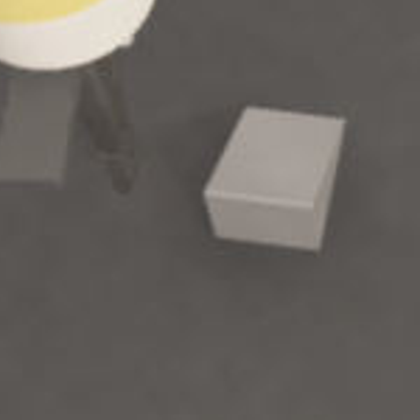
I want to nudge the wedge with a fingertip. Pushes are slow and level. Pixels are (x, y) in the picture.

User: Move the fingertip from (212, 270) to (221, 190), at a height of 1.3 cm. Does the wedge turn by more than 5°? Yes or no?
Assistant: Yes
